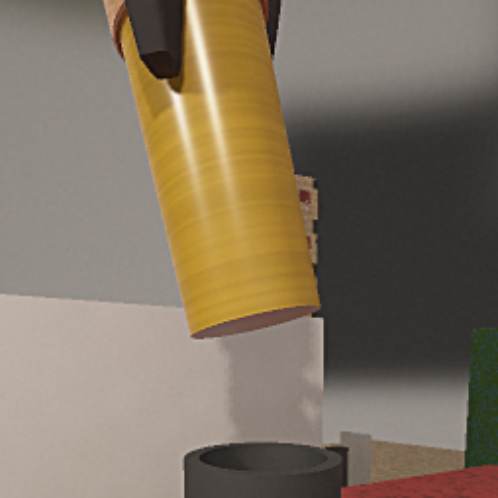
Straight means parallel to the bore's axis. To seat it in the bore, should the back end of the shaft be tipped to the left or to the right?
right

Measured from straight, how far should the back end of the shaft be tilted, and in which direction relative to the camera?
4°, toward the camera

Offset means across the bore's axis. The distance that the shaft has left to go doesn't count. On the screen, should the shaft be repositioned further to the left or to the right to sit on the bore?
It should be repositioned further to the right.

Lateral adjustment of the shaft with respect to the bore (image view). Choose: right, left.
Right

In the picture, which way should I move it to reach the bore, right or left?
right
